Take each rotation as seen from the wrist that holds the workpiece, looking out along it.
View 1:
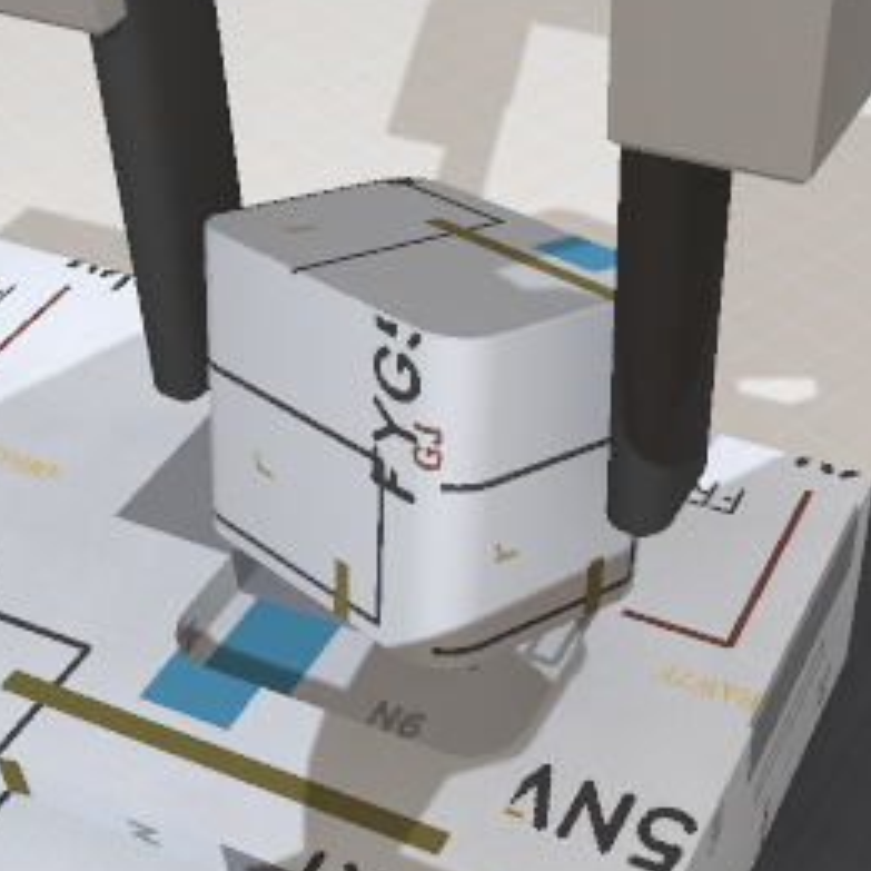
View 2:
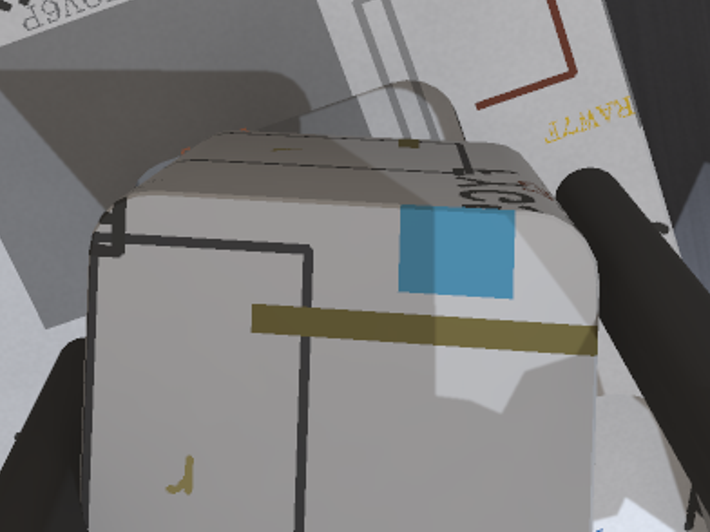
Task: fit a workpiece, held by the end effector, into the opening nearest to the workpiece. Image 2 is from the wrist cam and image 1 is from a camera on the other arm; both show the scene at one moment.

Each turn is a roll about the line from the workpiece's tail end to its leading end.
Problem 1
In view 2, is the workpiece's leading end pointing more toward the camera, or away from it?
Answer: Away

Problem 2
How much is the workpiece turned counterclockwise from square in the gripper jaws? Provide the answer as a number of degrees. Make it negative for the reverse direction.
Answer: -21

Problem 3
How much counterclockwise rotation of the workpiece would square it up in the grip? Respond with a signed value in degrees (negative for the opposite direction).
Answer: +21
